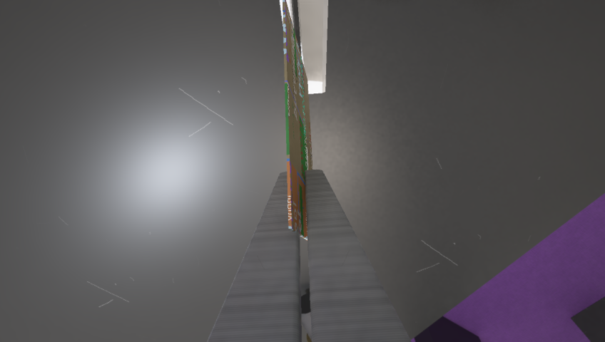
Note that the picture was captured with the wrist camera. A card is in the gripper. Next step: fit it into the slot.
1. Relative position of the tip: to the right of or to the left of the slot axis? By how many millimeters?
Left, 0.3 mm

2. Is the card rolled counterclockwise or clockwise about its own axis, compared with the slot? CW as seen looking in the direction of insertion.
Counterclockwise

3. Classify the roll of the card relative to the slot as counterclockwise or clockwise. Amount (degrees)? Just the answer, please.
Counterclockwise, 7.4°

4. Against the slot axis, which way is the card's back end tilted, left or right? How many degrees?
Left, 0.8°

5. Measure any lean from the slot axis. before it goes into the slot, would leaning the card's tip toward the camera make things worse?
yes

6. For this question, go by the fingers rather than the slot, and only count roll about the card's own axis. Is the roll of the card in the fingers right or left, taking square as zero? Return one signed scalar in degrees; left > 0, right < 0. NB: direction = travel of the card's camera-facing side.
7.4
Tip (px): (297, 45)
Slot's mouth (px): (297, 41)
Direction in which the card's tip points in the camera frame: [-0.04, -0.95, 0.32]
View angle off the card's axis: 48.7°
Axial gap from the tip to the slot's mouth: 1.8 mm
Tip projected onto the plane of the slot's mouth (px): (297, 42)
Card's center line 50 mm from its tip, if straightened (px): (303, 143)
